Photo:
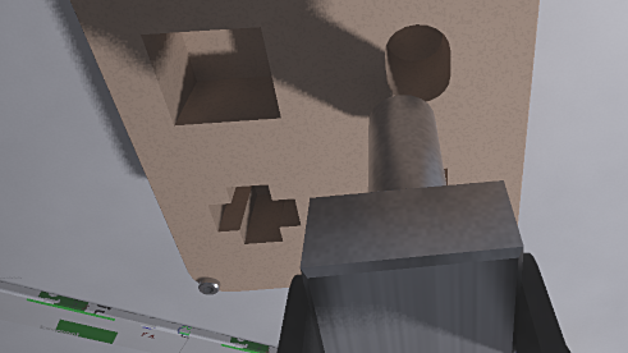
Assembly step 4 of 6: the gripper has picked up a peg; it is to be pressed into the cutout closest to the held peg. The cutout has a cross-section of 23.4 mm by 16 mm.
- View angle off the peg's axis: 39.9 deg
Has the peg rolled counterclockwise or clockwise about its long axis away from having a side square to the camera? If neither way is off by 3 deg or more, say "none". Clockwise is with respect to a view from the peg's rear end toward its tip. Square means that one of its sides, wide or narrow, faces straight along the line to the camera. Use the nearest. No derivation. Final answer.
none
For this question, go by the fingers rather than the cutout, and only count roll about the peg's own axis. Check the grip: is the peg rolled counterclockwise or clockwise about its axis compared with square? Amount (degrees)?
0.0 deg
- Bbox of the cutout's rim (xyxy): [384, 24, 450, 102]
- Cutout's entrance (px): (418, 65)
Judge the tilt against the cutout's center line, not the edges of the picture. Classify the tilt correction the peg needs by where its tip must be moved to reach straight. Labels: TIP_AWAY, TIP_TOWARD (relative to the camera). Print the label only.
TIP_TOWARD
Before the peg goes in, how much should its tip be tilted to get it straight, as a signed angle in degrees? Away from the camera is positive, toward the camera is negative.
-2.1°
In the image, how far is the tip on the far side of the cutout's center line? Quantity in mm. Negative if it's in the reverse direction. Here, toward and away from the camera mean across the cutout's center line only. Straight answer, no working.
10.3
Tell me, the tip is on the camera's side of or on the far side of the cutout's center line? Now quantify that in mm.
10.3 mm to the far side
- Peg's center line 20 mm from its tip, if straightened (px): (406, 199)
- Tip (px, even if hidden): (402, 131)
